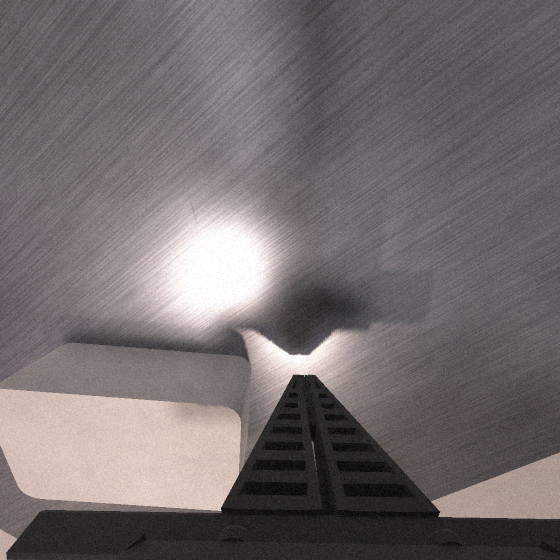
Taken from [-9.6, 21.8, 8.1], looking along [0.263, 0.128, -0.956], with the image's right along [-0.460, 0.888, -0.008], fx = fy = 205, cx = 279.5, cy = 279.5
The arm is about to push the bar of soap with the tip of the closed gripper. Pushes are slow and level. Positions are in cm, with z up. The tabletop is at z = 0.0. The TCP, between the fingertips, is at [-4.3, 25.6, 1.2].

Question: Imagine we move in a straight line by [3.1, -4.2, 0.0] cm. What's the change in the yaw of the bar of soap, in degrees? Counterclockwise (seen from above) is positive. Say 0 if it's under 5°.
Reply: 9

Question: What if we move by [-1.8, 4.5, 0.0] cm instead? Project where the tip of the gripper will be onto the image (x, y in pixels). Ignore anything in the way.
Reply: [419, 391]

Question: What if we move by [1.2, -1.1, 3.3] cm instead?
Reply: [260, 494]
